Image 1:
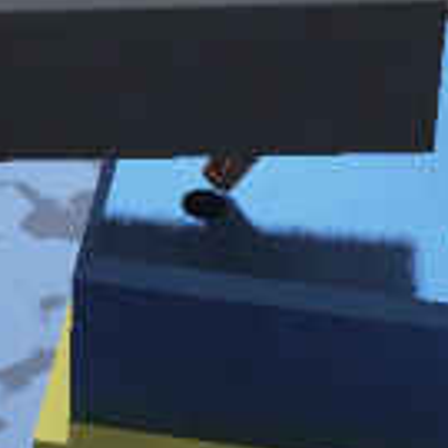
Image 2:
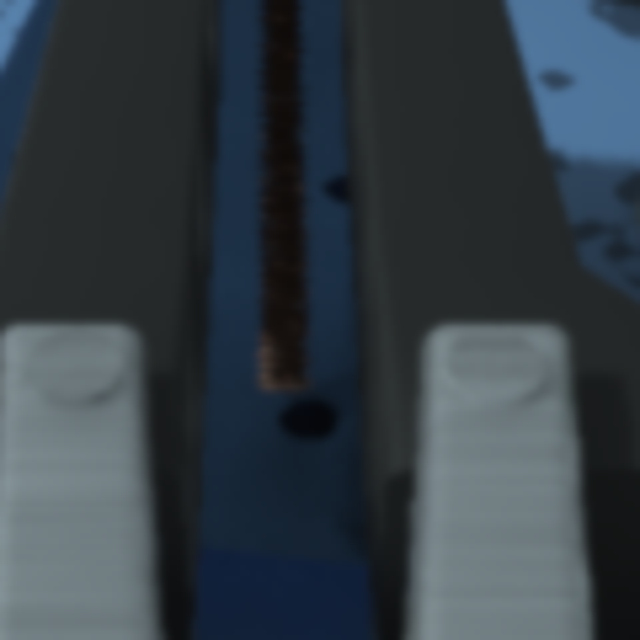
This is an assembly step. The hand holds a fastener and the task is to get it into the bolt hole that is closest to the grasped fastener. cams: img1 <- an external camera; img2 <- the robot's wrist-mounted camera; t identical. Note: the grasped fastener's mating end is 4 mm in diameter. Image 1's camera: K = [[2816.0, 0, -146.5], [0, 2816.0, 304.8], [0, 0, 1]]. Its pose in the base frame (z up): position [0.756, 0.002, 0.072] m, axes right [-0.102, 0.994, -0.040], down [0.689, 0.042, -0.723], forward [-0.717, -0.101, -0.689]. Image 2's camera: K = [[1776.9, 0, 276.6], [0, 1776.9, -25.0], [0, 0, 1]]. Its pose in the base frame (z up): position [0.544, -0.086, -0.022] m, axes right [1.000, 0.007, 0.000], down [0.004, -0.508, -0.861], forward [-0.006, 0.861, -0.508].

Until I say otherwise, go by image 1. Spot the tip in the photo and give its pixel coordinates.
(216, 178)
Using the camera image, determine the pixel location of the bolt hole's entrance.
(204, 203)
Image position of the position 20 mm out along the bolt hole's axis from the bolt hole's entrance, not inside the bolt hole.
(214, 45)
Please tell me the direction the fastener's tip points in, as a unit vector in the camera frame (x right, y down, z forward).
[-0.48, 0.61, 0.63]
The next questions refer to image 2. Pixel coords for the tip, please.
(285, 386)
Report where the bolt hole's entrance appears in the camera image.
(309, 417)
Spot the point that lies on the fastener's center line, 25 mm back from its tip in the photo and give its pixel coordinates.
(281, 39)
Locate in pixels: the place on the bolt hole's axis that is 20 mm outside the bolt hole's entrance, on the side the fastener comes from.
(312, 195)
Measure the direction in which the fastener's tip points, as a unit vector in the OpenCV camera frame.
[0.01, 1.00, -0.01]
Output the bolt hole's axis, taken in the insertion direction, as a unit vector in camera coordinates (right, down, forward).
[0.00, 0.86, 0.51]
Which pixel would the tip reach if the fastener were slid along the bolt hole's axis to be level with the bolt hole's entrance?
(285, 406)
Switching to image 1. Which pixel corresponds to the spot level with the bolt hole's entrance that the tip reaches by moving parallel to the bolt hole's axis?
(215, 192)
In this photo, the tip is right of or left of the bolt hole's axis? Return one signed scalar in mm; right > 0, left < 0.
1.0
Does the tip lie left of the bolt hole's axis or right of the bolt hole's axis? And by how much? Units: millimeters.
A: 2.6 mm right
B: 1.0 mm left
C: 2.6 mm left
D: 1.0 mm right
D
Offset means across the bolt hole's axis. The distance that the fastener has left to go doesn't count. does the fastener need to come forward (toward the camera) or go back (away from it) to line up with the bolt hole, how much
forward, 1.8 mm
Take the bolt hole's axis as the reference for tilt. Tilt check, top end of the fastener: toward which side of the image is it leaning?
Right
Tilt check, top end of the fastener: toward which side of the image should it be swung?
Left
